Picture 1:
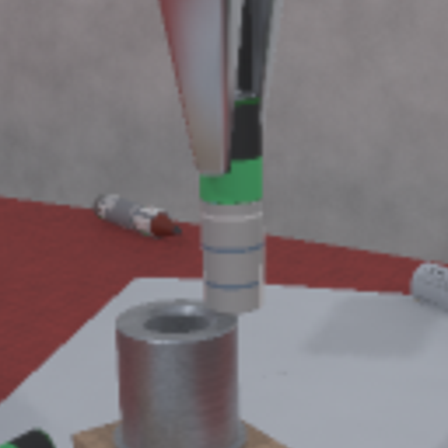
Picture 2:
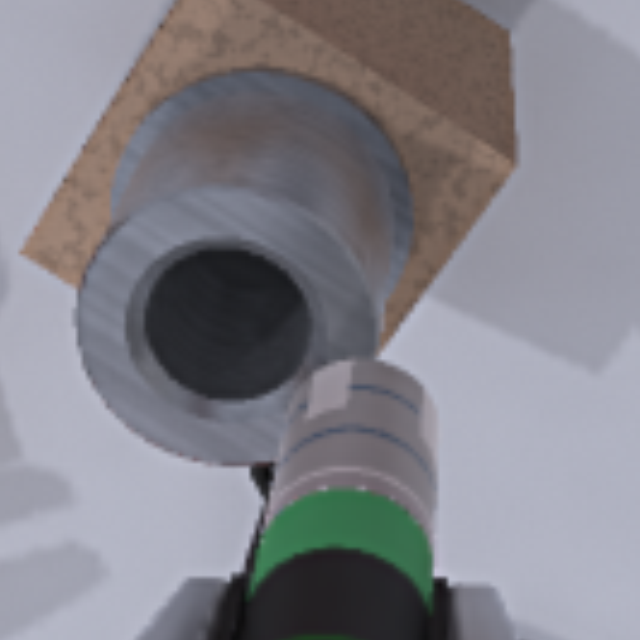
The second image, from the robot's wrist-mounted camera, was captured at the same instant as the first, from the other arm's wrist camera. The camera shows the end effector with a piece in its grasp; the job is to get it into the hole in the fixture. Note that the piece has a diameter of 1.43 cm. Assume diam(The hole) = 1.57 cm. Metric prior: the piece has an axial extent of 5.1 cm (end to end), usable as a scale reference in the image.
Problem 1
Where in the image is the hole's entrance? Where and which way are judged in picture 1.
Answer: [176, 318]

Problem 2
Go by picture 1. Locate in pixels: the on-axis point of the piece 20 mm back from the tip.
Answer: [232, 223]

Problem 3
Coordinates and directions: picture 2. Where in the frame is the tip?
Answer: [362, 426]

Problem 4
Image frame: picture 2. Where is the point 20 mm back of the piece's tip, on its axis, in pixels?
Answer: [350, 529]

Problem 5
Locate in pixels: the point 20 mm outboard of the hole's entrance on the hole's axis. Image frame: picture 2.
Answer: [195, 430]

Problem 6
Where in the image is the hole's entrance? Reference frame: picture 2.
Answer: [225, 332]

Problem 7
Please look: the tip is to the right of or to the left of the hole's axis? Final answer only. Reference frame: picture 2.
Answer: Right

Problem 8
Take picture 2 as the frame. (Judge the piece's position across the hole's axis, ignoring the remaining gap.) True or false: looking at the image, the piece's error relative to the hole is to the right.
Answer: True

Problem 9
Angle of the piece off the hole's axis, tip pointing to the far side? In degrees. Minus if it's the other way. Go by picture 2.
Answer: 1

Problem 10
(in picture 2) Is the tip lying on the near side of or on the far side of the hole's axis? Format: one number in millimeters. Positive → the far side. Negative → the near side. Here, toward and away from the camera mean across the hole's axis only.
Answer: 6.5

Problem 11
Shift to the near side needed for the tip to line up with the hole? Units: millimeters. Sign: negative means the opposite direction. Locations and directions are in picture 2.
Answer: 6.5

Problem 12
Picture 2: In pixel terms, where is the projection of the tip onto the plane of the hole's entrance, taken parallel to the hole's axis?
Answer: [362, 425]

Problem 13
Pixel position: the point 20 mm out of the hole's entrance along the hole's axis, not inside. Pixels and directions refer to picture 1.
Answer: [174, 235]

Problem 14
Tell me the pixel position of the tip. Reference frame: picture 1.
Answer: [234, 305]

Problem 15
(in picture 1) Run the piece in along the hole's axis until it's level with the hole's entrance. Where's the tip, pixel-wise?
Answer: [234, 306]
